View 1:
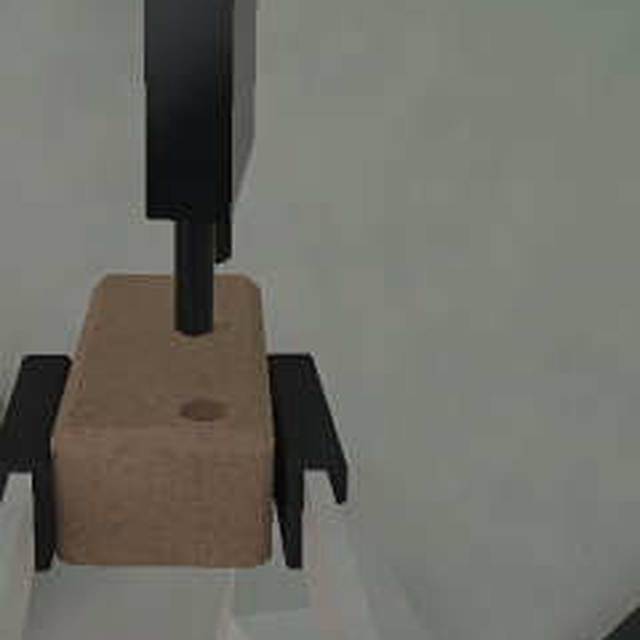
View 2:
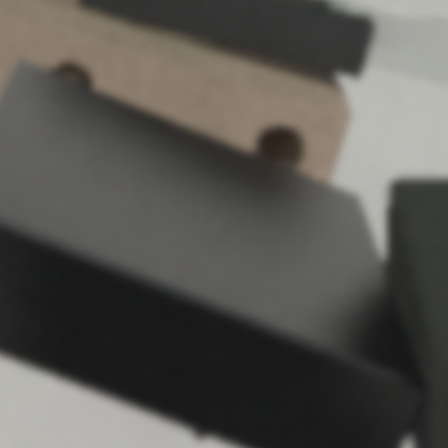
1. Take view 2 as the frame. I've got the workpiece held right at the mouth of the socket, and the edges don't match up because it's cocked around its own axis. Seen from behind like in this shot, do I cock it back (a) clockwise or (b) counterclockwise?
b

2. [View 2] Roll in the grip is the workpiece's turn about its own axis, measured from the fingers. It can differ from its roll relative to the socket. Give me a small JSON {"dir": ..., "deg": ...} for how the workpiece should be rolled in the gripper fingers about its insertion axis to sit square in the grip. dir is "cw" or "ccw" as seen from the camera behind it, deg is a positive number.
{"dir": "ccw", "deg": 21.9}
